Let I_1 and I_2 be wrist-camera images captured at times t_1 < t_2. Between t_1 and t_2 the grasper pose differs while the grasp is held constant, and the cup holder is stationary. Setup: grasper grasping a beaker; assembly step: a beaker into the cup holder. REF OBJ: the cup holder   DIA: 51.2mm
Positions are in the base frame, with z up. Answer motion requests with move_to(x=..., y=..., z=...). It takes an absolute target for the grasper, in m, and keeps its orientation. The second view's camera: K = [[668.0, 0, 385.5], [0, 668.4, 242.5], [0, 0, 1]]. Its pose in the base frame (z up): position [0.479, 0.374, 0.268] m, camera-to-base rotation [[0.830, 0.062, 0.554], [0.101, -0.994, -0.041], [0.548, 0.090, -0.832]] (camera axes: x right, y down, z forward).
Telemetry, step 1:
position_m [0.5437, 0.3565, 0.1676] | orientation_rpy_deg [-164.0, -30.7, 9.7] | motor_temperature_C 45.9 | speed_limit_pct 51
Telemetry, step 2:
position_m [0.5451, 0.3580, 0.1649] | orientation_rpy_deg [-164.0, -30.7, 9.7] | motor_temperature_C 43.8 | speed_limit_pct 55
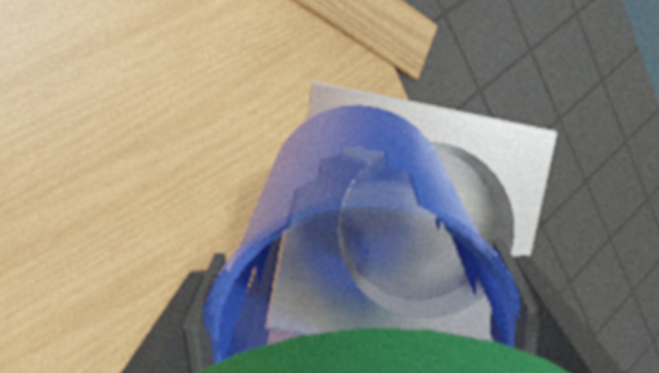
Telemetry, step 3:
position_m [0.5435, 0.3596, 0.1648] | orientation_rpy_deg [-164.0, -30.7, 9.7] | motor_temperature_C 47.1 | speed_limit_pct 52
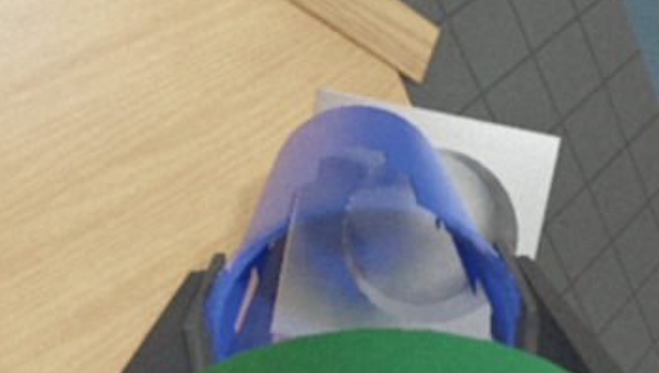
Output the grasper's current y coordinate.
0.3596
